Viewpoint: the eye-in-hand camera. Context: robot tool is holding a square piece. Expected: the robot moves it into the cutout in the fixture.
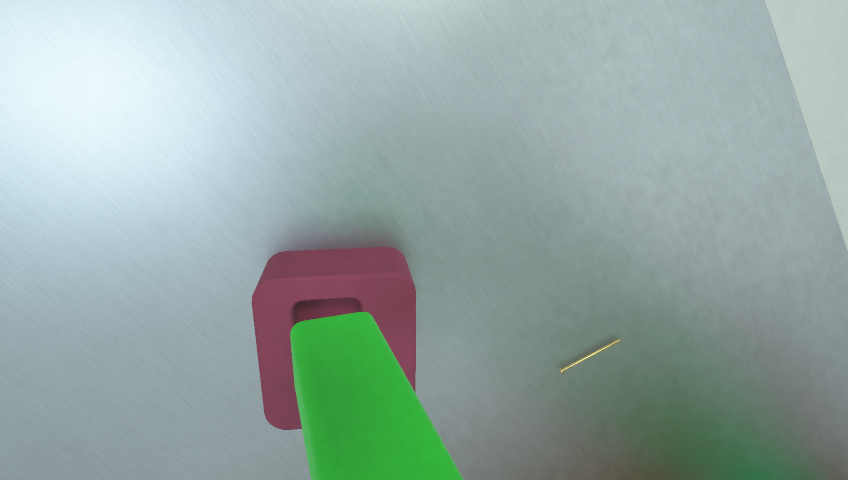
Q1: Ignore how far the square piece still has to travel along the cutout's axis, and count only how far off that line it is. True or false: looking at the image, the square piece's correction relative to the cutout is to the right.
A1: False
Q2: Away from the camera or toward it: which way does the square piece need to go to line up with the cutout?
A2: away
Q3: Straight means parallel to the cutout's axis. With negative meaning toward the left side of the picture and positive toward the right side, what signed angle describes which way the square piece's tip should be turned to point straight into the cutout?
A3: +11.4°
